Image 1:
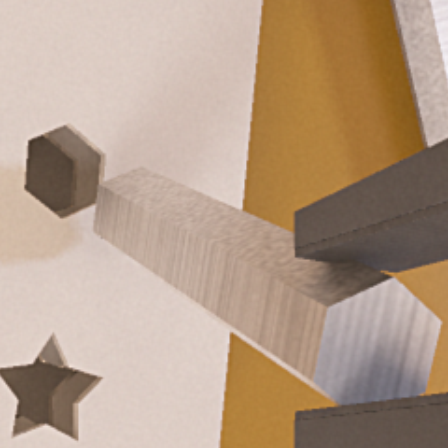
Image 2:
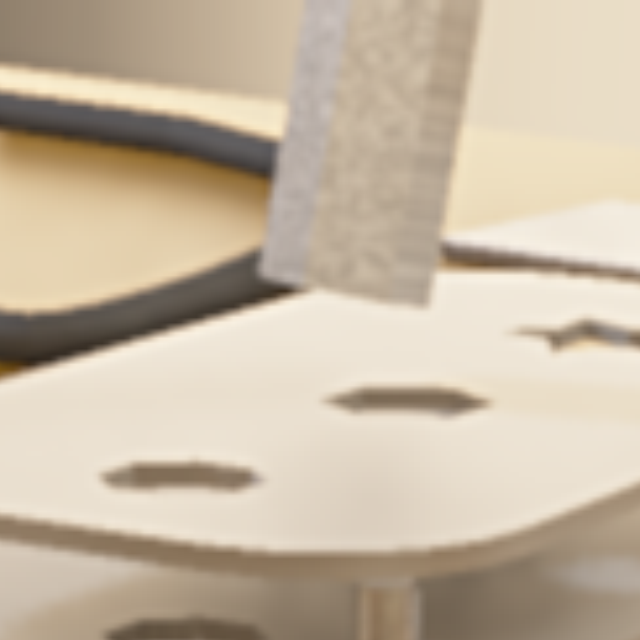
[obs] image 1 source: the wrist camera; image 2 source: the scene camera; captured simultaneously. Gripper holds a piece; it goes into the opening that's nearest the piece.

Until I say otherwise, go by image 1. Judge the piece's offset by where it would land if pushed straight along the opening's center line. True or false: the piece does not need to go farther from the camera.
True

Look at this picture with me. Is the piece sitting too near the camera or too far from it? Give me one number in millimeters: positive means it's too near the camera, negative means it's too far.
-8.1 mm

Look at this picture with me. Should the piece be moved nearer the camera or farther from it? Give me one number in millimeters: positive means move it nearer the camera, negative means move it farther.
+8.1 mm

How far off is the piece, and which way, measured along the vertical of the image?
8.6 mm toward the bottom

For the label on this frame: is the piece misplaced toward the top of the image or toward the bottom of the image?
Bottom

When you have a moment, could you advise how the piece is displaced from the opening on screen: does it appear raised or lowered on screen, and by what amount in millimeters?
Lowered, 8.6 mm

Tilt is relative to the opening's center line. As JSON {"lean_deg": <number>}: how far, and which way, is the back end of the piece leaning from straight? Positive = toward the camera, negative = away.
{"lean_deg": 8.5}

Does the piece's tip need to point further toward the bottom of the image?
Yes
